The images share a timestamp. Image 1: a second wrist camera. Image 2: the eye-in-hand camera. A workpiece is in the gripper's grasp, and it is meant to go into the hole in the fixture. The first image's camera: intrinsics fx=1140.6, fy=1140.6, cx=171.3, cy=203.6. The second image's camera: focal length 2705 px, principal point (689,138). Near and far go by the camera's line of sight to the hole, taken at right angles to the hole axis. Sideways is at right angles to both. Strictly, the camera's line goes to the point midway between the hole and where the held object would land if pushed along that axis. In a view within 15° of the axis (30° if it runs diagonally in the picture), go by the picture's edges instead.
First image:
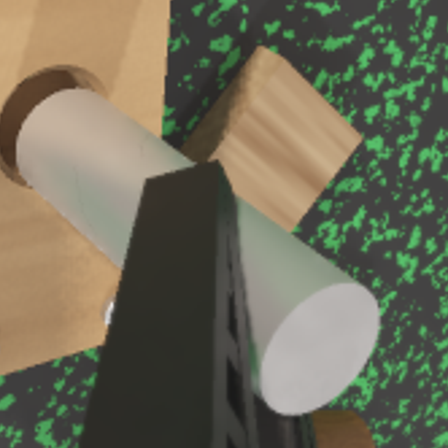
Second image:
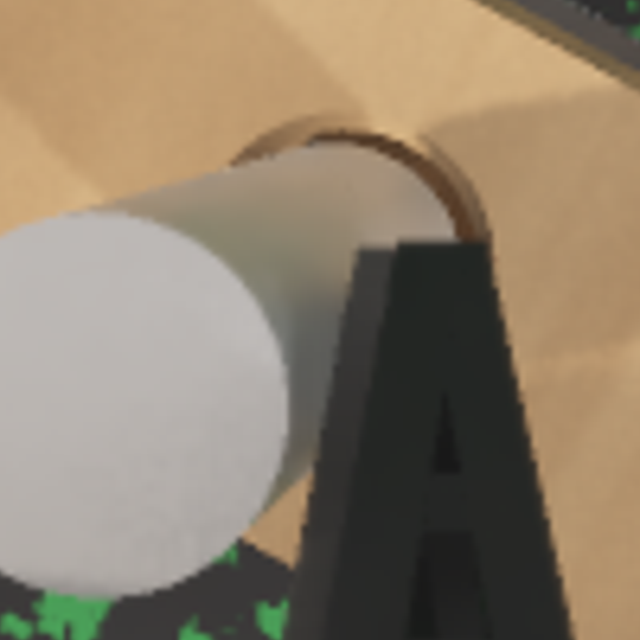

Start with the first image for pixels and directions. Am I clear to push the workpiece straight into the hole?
Yes. It's lined up and straight, so slide it straight in.
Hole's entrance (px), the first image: (53,128)
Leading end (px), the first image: (67,141)
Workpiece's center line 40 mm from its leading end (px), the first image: (264,303)
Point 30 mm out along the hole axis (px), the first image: (186,237)
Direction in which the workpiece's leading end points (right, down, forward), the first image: [-0.54, -0.43, 0.72]
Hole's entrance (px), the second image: (343,262)
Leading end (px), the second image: (333,272)
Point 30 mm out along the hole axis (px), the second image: (227,326)
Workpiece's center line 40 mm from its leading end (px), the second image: (154,373)
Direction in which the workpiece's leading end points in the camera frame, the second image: [0.04, -0.05, 1.00]
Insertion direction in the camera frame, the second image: [0.04, -0.05, 1.00]
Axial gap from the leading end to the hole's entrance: 3.8 mm
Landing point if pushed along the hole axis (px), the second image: (345,265)
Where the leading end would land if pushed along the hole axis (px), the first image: (52,129)
